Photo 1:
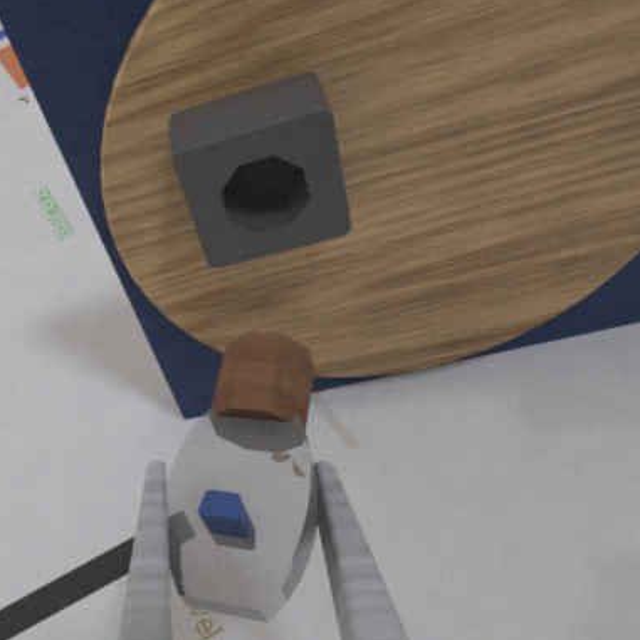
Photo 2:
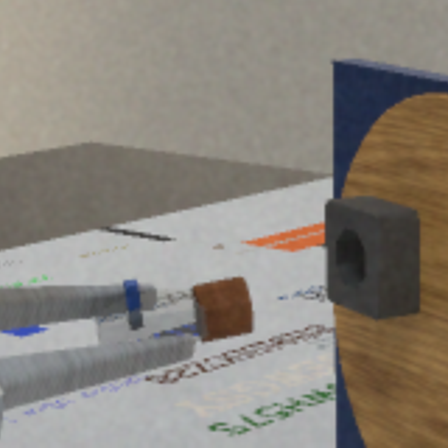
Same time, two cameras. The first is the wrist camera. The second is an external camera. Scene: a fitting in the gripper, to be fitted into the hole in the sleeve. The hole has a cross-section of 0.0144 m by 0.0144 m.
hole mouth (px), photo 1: (265, 196)
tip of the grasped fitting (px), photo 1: (270, 355)
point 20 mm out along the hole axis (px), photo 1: (282, 271)
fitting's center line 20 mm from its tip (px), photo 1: (247, 476)
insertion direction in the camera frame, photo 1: [0.00, -0.70, 0.72]
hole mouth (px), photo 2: (350, 258)
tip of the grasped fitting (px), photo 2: (248, 304)
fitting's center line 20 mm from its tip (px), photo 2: (170, 319)
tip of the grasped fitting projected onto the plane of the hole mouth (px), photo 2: (341, 291)
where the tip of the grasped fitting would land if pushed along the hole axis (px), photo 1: (249, 244)
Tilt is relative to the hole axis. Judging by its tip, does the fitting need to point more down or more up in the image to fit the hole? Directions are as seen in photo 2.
down
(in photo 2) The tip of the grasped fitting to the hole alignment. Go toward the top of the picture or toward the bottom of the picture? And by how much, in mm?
8 mm up
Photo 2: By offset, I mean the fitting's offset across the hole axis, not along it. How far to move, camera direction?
7 mm toward the camera.
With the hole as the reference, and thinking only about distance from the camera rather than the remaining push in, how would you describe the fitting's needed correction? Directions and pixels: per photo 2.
Closer to the camera
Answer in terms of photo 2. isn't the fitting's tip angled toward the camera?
yes
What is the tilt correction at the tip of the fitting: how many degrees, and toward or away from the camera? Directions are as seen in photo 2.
20° away from the camera
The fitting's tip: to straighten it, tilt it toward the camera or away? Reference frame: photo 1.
Away, by 9°.
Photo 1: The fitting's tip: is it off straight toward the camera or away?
Toward, by 9°.
